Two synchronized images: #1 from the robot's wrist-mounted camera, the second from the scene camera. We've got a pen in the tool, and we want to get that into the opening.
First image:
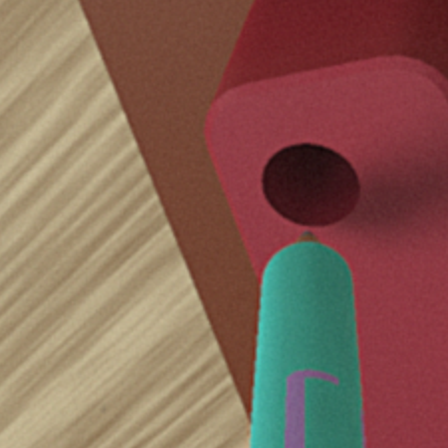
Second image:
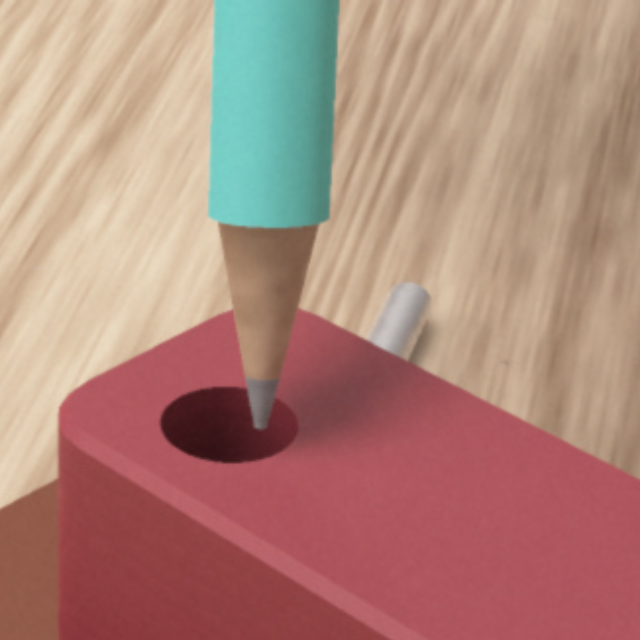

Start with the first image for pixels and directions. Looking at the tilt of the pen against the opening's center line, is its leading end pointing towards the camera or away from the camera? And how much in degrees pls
away, 18 degrees
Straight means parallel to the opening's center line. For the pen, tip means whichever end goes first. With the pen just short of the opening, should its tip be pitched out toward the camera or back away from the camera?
Out toward the camera
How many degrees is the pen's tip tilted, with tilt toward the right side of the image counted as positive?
-5°
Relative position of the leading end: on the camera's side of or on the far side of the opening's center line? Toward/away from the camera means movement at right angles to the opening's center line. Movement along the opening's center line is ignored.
far side
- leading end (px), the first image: [307, 234]
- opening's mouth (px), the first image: [310, 185]
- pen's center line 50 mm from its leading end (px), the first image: [307, 385]
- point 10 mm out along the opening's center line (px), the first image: [298, 228]
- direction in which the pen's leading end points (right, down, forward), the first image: [0.00, -0.24, 0.97]
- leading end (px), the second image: [260, 427]
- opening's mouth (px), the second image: [229, 423]
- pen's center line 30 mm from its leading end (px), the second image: [273, 98]
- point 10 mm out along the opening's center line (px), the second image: [233, 333]
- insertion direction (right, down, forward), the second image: [0.03, 0.80, 0.59]
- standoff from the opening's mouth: 3.0 mm
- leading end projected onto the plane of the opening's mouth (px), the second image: [259, 454]
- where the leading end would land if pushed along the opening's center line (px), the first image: [311, 221]
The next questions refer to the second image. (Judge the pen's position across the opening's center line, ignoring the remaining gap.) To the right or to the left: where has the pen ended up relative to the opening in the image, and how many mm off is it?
To the right, 2.9 mm
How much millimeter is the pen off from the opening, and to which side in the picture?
2.9 mm to the right
